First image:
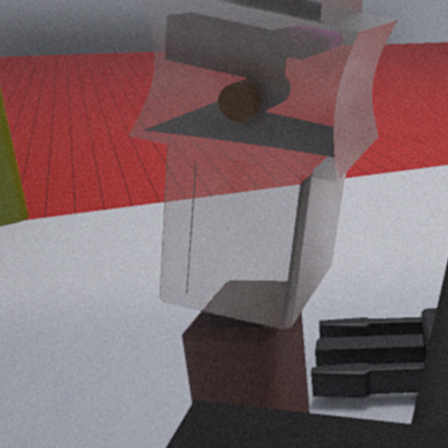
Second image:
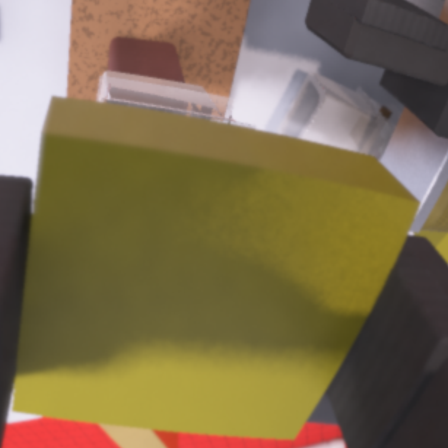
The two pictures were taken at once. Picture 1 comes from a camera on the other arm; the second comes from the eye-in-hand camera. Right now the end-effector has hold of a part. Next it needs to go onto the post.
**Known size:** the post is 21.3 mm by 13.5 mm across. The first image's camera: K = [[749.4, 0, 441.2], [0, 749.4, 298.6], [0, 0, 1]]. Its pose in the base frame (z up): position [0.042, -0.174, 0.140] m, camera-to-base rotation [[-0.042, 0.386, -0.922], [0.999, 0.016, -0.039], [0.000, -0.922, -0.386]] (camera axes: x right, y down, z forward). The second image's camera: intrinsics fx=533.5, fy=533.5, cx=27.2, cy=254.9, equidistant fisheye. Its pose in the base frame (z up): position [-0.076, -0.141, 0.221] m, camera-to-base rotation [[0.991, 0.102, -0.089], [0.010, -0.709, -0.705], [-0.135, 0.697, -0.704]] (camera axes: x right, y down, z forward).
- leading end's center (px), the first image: (253, 281)
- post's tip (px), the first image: (243, 302)
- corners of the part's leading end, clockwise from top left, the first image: (155, 301), (225, 240), (333, 264), (289, 332)
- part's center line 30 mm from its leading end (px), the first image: (275, 78)
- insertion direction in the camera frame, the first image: [0.00, 0.92, 0.39]
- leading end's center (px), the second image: (149, 111)
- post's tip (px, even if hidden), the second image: (147, 111)
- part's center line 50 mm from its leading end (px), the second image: (174, 200)
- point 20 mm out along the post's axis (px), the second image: (151, 153)
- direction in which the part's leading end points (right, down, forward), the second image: [0.12, -0.54, 0.83]
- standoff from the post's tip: 3.4 mm
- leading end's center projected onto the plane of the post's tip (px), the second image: (148, 105)
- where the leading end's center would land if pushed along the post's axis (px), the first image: (256, 302)
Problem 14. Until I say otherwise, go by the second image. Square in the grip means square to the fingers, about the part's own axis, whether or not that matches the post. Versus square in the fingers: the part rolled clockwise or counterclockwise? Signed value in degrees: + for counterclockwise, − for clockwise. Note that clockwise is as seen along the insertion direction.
-3
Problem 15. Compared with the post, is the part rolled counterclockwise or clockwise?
clockwise
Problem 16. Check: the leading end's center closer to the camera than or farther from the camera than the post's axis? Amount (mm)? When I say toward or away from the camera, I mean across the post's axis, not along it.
closer, 1.8 mm
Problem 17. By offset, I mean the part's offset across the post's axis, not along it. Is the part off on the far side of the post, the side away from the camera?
No
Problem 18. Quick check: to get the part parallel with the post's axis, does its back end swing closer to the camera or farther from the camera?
farther
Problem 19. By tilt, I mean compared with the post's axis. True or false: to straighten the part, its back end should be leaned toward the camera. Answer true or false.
false
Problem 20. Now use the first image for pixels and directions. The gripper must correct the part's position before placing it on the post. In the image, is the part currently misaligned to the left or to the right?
To the right
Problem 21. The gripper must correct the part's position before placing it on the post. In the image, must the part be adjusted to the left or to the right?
To the left
